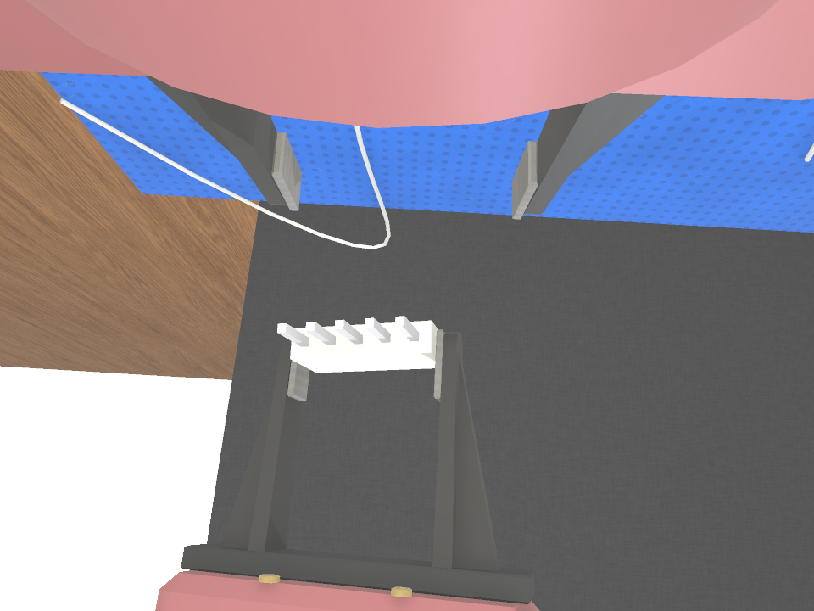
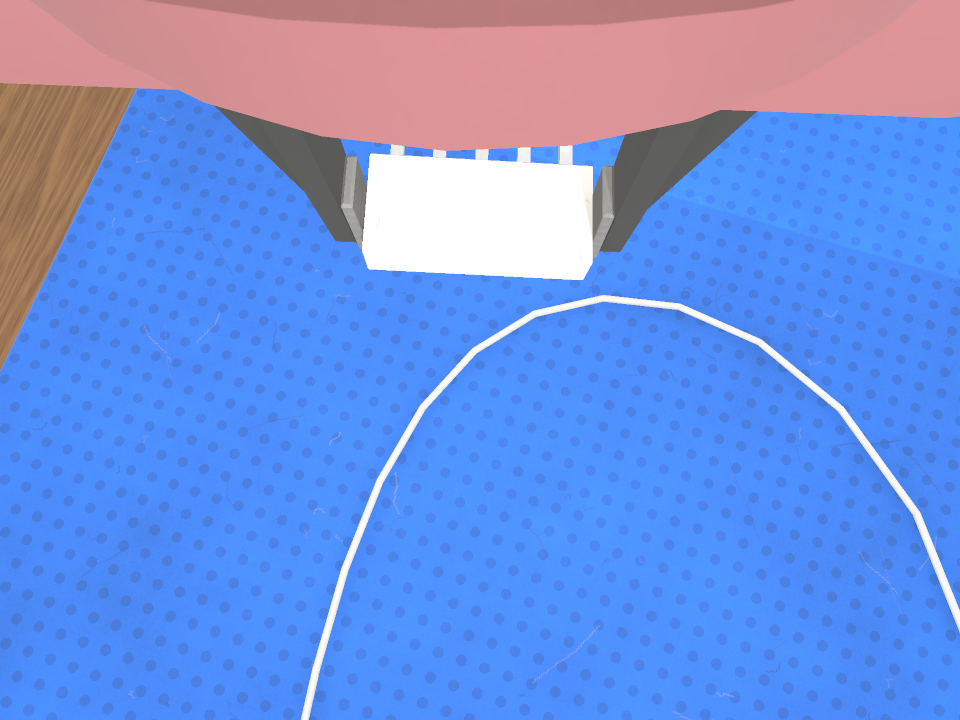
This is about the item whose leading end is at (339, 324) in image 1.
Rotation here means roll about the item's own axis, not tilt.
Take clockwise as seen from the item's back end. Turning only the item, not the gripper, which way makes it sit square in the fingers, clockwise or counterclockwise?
counterclockwise
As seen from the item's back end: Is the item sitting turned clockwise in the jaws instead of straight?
yes
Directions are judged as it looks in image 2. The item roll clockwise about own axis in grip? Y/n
yes
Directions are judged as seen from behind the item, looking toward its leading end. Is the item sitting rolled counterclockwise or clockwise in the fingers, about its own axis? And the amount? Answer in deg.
2° clockwise
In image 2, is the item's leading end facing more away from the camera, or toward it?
away
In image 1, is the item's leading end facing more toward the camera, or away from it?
toward
